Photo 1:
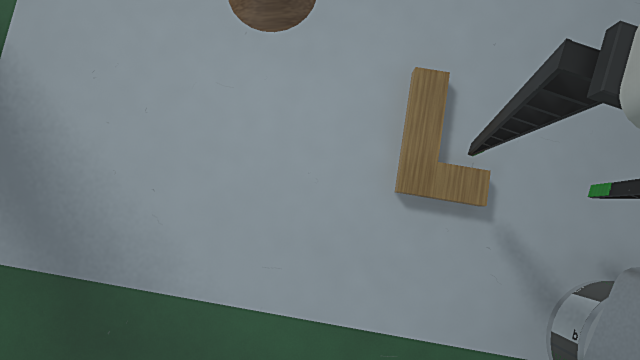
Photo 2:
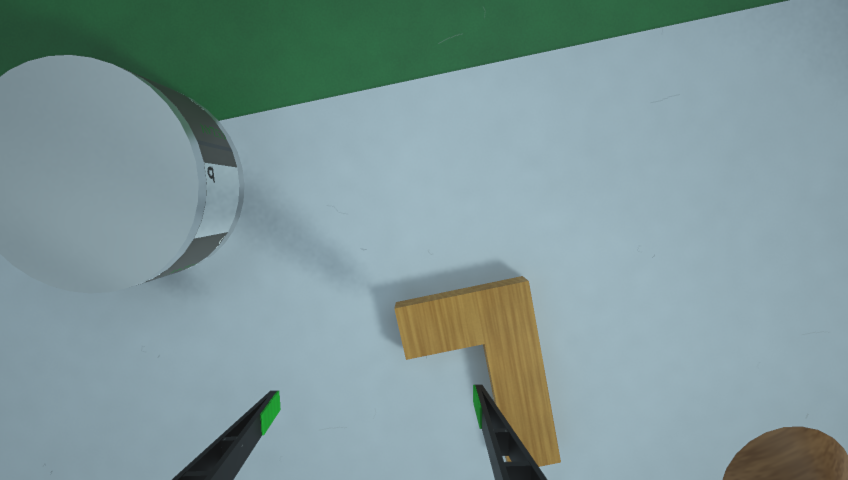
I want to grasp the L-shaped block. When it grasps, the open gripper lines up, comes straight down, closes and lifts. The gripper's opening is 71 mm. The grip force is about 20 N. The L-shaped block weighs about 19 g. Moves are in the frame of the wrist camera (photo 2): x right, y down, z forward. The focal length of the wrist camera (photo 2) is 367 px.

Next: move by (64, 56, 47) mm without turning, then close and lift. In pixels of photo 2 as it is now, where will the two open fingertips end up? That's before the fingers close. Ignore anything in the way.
(446, 470) and (588, 466)

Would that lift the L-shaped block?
No
